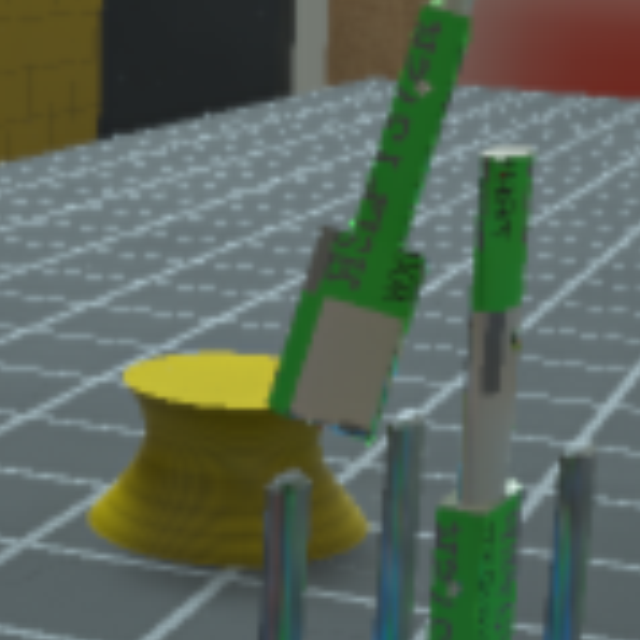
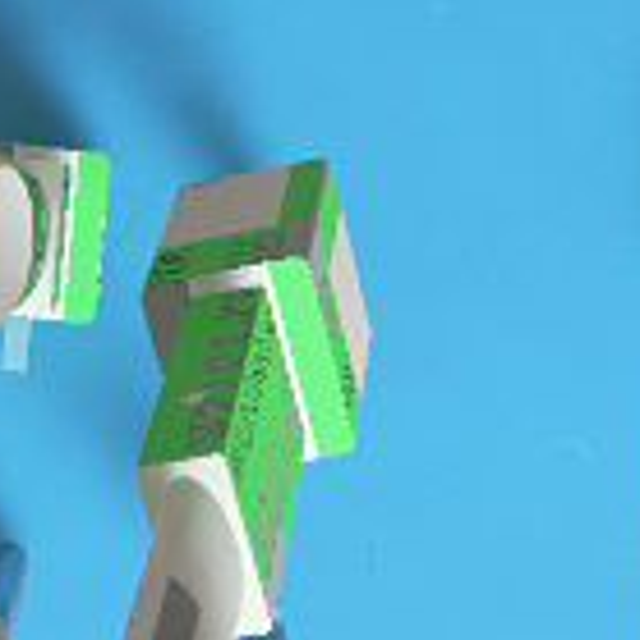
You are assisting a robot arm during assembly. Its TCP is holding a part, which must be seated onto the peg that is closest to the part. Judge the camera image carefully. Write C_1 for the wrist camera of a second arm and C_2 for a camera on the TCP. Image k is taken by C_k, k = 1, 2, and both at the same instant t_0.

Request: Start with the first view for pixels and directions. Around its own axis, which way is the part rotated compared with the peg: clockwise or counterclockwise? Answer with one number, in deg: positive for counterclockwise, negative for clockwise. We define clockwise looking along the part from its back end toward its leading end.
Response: 20
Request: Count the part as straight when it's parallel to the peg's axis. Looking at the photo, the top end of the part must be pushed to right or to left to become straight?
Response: left
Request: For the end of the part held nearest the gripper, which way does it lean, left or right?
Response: right
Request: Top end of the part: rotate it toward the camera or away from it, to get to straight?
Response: Toward
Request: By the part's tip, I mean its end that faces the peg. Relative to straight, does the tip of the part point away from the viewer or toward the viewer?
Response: toward
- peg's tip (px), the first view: [289, 476]
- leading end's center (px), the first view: [320, 425]
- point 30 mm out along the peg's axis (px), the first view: [302, 211]
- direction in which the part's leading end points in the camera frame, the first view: [-0.30, 0.95, -0.04]
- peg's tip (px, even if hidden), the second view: [316, 266]
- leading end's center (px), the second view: [274, 261]
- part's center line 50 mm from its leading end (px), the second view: [197, 575]
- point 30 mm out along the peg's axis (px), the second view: [347, 279]
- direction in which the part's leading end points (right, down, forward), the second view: [0.13, -0.42, 0.90]
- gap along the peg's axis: 6.6 mm
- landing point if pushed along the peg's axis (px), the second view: [269, 259]
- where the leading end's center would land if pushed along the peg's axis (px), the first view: [317, 482]
